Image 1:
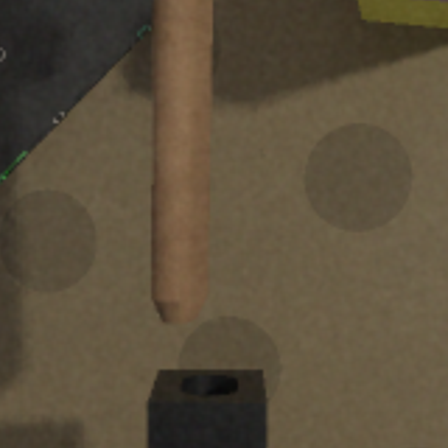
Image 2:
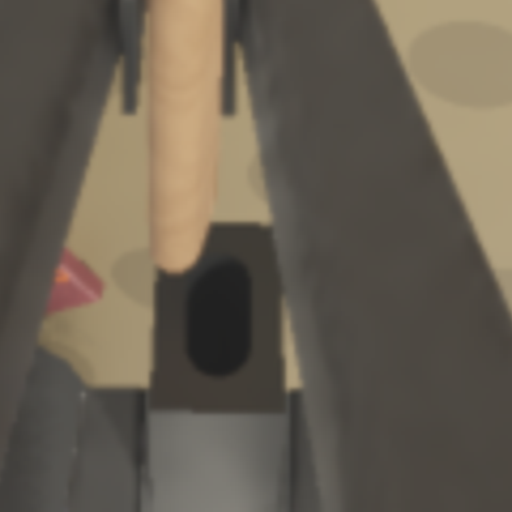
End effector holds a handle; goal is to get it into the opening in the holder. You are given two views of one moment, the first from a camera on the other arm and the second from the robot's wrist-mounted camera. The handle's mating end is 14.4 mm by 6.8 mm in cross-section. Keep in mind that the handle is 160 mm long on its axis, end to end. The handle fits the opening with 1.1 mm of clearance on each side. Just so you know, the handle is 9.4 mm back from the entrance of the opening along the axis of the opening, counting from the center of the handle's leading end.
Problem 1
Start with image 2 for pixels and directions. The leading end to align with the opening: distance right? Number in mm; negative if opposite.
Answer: 5
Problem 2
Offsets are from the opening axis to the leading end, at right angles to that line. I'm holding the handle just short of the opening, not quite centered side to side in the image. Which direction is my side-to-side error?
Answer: Leftward.
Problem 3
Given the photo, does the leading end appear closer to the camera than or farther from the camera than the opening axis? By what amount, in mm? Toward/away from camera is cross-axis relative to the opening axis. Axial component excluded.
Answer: farther, 6 mm
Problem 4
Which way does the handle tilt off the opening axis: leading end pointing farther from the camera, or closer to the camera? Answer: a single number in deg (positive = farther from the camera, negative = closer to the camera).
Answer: -0.4
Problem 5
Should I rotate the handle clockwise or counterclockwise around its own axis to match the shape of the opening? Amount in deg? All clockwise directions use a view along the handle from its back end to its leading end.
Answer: counterclockwise, 16.3°
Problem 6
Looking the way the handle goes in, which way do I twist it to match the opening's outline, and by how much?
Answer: Counterclockwise, 16.3°
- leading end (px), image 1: (179, 320)
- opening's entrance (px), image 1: (209, 384)
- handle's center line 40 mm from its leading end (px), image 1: (182, 70)
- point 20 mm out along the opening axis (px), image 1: (210, 259)
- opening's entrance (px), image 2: (218, 313)
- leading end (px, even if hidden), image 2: (183, 233)
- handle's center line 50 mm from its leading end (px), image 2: (186, 18)
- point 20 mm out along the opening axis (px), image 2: (221, 241)
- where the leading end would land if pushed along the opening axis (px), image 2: (183, 267)
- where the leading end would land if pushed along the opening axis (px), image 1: (179, 376)
